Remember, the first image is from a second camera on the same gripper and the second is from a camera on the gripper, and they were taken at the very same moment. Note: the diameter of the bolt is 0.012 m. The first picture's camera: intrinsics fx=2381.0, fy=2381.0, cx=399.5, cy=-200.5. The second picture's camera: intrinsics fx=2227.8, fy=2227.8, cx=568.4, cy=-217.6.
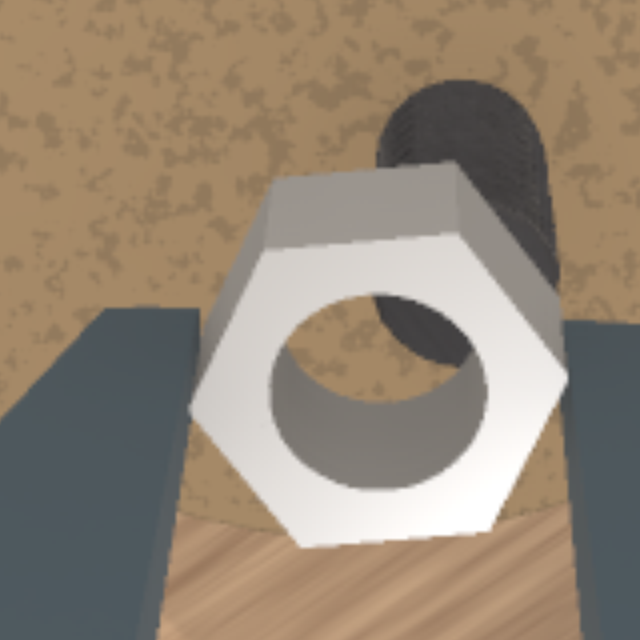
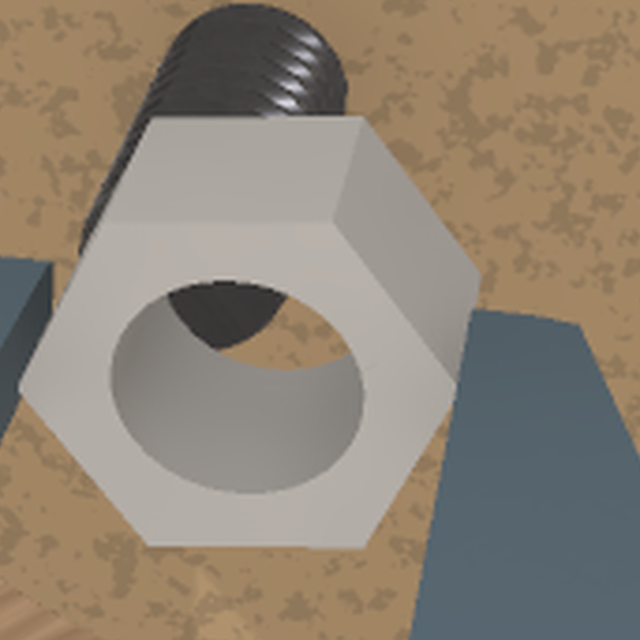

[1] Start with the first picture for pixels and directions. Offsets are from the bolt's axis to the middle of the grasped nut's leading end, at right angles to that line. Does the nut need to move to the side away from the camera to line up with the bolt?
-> No

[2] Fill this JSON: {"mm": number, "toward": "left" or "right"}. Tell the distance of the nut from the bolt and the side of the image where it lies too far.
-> {"mm": 5, "toward": "left"}

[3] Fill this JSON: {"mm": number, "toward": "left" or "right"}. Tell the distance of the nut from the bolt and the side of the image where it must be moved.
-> {"mm": 5, "toward": "right"}

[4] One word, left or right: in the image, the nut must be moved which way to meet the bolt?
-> right
